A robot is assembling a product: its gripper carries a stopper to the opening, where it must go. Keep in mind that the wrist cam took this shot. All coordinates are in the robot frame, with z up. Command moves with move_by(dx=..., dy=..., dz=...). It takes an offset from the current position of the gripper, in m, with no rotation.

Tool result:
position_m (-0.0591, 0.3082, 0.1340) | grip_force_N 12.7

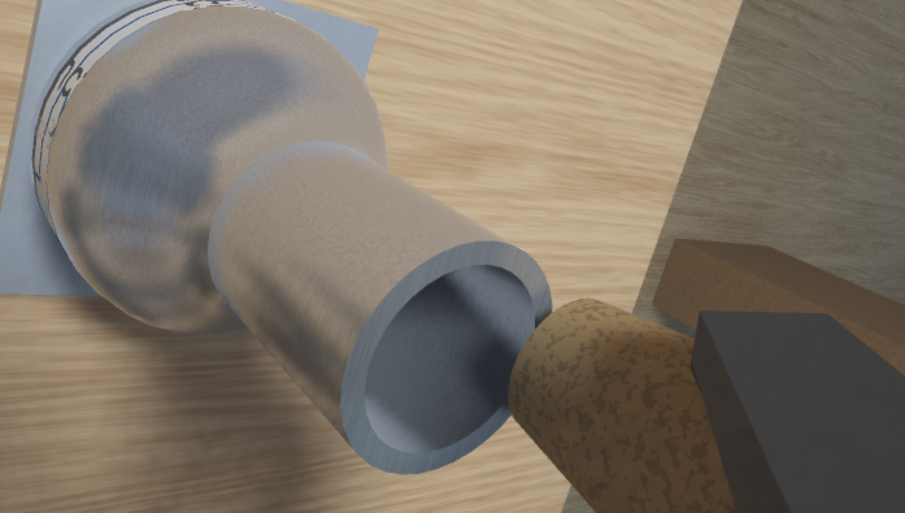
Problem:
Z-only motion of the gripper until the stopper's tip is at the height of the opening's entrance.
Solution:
move_by(dx=0.0000, dy=0.0000, dz=-0.0025)
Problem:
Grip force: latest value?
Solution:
12.7 N
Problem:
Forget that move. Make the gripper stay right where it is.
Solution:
move_by(dx=0.0000, dy=0.0000, dz=0.0000)
